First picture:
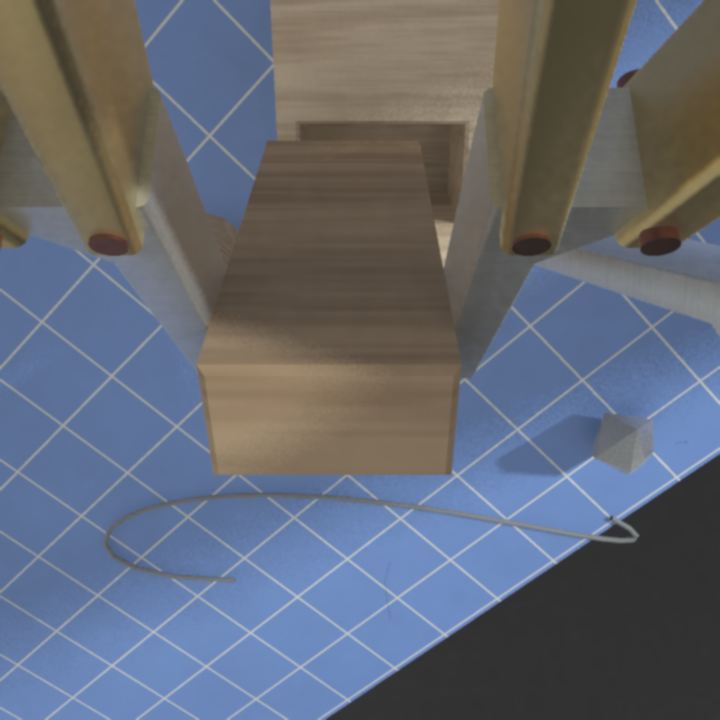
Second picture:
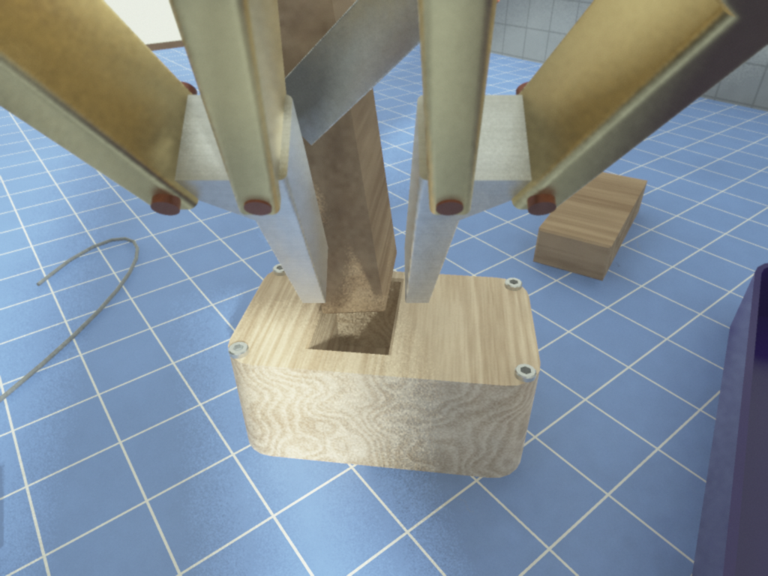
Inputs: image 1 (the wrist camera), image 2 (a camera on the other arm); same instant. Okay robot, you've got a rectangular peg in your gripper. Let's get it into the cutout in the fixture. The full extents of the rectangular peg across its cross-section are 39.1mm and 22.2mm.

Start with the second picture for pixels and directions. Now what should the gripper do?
Tilt the rectangular peg's rear end 8 degrees right, pivoting on its tip. Shift the rectangular peg 2.0 mm left and 10.1 mm closer to the camera. Then guide it straight in.
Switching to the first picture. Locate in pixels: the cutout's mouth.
(382, 176)
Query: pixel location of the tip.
(343, 180)
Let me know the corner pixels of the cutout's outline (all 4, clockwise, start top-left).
(299, 124), (466, 124), (460, 224), (302, 224)
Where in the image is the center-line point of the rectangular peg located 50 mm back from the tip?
(339, 268)
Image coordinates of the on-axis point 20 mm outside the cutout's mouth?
(383, 195)
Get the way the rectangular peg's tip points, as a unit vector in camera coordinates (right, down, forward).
[0.00, -0.57, 0.82]
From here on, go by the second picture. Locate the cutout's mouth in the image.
(358, 310)
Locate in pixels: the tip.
(363, 283)
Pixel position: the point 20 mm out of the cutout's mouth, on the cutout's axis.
(356, 264)
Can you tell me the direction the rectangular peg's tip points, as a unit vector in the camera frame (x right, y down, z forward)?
[0.14, 0.83, 0.55]
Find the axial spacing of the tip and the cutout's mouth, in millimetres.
5.2 mm
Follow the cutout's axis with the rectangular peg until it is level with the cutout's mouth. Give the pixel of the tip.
(363, 294)
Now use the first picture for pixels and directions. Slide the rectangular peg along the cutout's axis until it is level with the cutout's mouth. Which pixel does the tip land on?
(344, 175)
